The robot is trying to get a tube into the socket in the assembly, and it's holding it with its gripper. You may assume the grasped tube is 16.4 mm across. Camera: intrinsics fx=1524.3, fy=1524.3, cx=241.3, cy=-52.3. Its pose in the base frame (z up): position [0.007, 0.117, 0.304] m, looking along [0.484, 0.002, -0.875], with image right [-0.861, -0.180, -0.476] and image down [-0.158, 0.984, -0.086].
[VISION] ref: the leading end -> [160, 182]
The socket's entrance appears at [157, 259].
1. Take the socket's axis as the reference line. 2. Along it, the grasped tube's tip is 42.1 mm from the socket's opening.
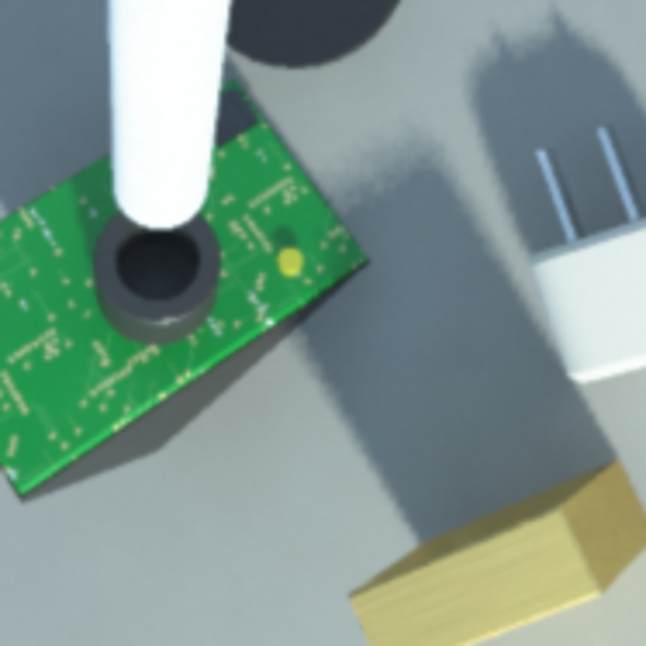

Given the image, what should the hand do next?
It's lined up and straight, so slide it straight in.

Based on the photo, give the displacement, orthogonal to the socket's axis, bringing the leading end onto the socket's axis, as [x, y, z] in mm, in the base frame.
[0.0, 0.0, 0.0]

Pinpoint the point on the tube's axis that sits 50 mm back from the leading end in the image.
[166, 59]

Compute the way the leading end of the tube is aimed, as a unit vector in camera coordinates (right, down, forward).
[-0.06, 0.49, 0.87]

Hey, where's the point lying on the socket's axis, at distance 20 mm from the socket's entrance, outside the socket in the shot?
[158, 225]

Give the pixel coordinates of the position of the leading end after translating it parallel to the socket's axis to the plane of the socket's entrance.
[157, 259]

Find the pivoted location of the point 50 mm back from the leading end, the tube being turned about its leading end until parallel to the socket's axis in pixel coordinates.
[164, 57]
